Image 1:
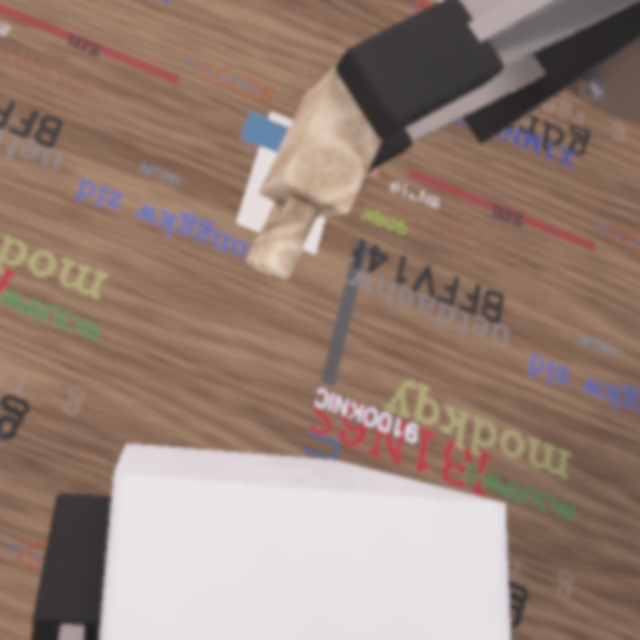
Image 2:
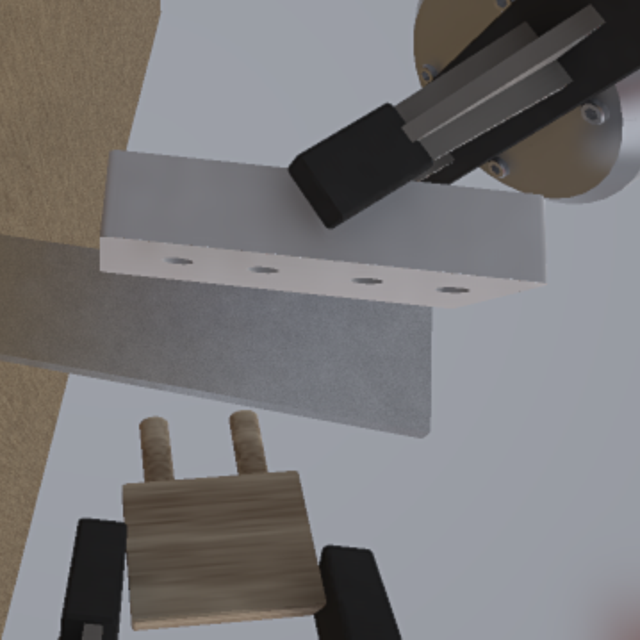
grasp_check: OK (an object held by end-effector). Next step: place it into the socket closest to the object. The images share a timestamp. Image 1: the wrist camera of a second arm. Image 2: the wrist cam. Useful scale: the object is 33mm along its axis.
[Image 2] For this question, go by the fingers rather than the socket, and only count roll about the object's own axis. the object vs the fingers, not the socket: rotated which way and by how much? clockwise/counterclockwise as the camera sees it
counterclockwise, 2°
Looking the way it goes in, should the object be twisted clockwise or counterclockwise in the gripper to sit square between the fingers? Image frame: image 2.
It should be twisted clockwise in the gripper.
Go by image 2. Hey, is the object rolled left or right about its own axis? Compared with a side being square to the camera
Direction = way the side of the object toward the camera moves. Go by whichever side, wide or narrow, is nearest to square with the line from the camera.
Right
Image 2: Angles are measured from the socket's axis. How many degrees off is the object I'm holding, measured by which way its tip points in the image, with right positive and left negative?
-12°
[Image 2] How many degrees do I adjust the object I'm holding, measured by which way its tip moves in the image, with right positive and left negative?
12°
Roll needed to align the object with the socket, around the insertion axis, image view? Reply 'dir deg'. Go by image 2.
cw 2
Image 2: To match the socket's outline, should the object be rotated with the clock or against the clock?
with
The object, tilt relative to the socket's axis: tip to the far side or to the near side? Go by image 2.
Far side
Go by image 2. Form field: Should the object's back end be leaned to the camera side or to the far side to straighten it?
The back end should be leaned 21° to the far side.
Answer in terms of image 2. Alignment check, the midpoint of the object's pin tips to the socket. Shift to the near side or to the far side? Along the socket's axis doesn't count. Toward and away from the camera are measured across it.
Near side
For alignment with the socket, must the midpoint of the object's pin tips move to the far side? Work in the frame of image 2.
No
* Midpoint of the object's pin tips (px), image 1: (265, 271)
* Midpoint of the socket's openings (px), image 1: (267, 460)
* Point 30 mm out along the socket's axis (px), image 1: (275, 262)
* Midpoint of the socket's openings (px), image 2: (220, 265)
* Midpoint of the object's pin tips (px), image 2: (197, 417)
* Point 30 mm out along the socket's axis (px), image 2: (208, 425)
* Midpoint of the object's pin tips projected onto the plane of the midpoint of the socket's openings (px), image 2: (209, 265)
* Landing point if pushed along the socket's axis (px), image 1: (257, 459)
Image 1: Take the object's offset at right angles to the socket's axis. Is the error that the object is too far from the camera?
Yes
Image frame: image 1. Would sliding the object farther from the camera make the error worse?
Yes
